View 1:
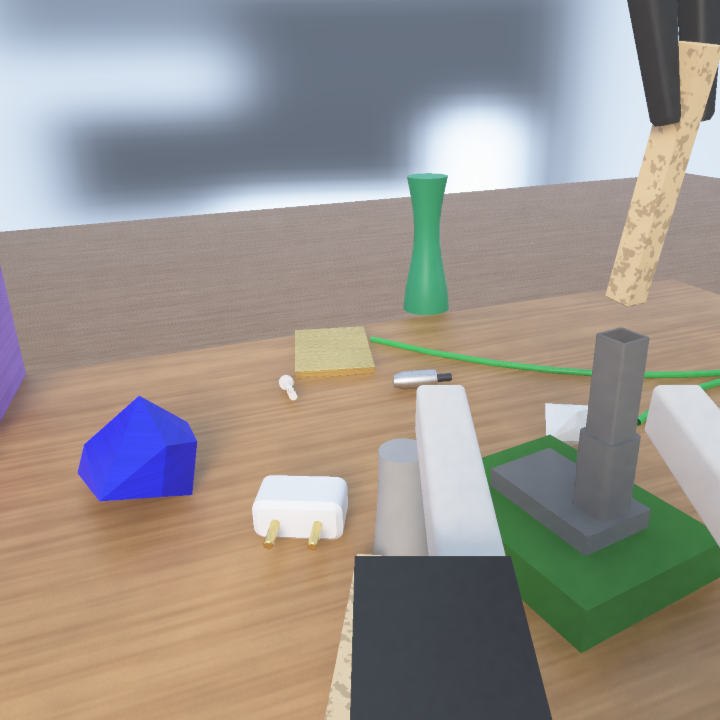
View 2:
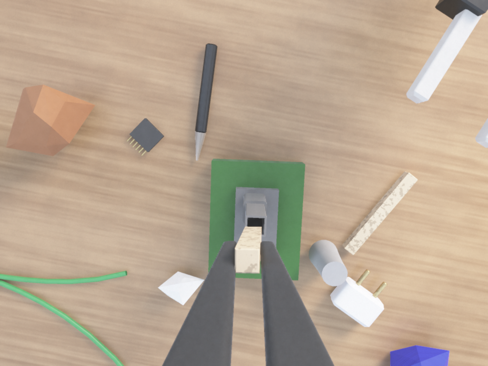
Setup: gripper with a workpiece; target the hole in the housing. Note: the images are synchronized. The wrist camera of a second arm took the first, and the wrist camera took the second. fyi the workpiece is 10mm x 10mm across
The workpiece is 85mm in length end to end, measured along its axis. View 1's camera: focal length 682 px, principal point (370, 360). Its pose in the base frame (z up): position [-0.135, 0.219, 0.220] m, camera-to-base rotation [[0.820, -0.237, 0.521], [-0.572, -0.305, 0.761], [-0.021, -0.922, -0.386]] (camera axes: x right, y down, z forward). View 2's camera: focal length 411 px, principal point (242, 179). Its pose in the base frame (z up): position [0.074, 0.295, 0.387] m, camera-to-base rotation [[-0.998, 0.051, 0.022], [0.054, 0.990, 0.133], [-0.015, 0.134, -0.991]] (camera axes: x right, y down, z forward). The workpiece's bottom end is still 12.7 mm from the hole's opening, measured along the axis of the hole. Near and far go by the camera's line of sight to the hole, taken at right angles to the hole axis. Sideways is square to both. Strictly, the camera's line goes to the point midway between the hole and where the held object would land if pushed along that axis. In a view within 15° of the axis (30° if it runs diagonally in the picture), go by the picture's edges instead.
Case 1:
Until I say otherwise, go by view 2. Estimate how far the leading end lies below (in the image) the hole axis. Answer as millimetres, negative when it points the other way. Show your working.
Leading end at (253, 234), hole at (255, 226)
Gap along the axis ≈ 12.7 mm
Pushed straight in, it lands at (253, 229)
Its miss has a component of 3.5 px toward the bottom of the picture
Scale that way ≈ 1.52 px/mm
Offset = 3.5 / 1.52 = 2.3 mm
So: 2.3
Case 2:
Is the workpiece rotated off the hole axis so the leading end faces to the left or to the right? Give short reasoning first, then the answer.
Leading end at (253, 234)
50 mm back along its center line: (250, 247)
If it were straight, that would be at (254, 262)
The difference has a component of 4.2 px to the left
At about 2.05 px/mm, that's 4.2 / 2.05 = 2.0 mm
Its back end leans asin(2.0 / 50) = 2° that way, so its leading end points to the right
So: Right
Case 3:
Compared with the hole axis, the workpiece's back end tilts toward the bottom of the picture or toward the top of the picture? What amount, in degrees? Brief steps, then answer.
Leading end at (253, 234)
50 mm back along its center line: (250, 247)
If it were straight, that would be at (254, 262)
The difference has a component of 14.1 px toward the top of the picture
At about 1.98 px/mm, that's 14.1 / 1.98 = 7.1 mm
Its back end leans asin(7.1 / 50) = 8° that way, so its leading end points toward the bottom of the picture
So: 8° up
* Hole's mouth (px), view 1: (622, 335)
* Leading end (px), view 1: (625, 300)
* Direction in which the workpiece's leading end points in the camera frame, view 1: [-0.09, 0.88, 0.47]
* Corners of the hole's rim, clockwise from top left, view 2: (247, 217), (264, 218), (263, 234), (246, 234)
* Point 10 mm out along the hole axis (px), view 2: (255, 230)
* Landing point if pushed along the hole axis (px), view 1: (620, 333)
